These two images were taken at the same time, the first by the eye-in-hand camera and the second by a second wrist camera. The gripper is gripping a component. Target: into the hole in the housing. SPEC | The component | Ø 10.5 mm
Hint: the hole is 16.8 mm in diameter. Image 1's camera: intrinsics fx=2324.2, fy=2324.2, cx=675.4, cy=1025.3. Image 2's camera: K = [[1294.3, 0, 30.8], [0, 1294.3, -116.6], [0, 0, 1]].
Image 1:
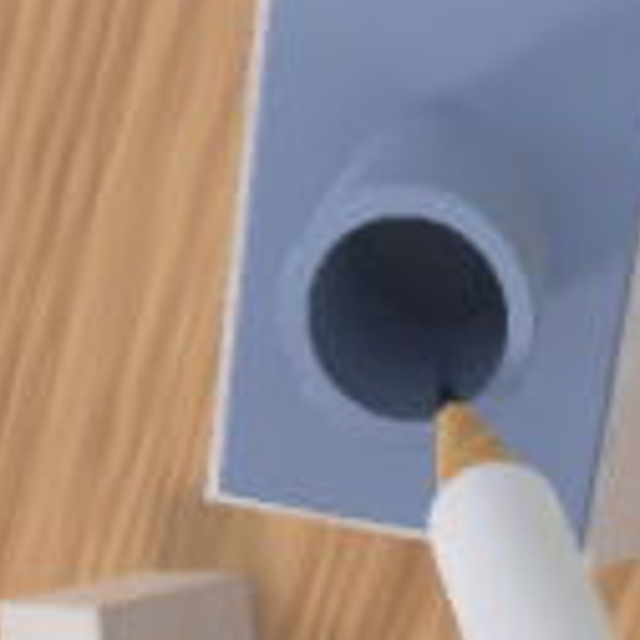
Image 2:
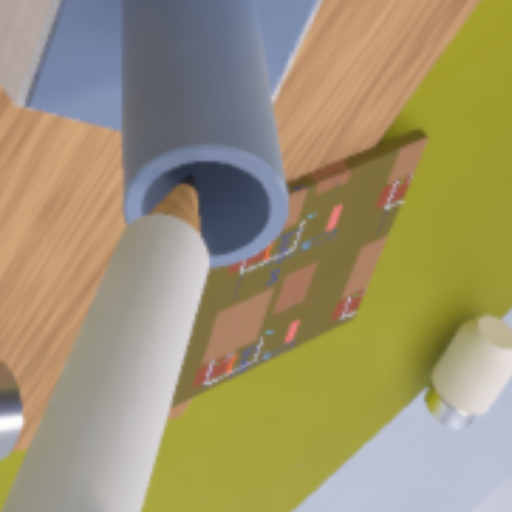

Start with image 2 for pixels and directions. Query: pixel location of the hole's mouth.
(205, 210)

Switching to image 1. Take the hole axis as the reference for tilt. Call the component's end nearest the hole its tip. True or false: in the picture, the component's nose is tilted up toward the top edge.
True

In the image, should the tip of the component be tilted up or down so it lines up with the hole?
down

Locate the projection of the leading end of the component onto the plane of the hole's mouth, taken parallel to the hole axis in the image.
(443, 387)

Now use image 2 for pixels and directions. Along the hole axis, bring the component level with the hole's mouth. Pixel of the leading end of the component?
(190, 176)

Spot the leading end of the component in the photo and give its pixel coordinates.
(190, 178)

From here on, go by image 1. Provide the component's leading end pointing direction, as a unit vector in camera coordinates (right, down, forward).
[-0.26, -0.68, 0.69]

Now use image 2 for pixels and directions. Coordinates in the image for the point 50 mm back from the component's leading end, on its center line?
(109, 406)

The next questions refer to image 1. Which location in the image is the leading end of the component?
(443, 388)

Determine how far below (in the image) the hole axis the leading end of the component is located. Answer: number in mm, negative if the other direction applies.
+5.5

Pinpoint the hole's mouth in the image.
(407, 320)

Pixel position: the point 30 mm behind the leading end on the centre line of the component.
(518, 583)

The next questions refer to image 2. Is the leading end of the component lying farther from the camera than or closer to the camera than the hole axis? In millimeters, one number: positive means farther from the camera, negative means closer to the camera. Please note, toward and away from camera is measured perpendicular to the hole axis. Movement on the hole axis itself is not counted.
-5.9

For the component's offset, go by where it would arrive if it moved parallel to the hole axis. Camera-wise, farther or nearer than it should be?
Nearer

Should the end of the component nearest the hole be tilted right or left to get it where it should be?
left

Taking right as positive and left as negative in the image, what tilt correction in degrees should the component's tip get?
-10.2°
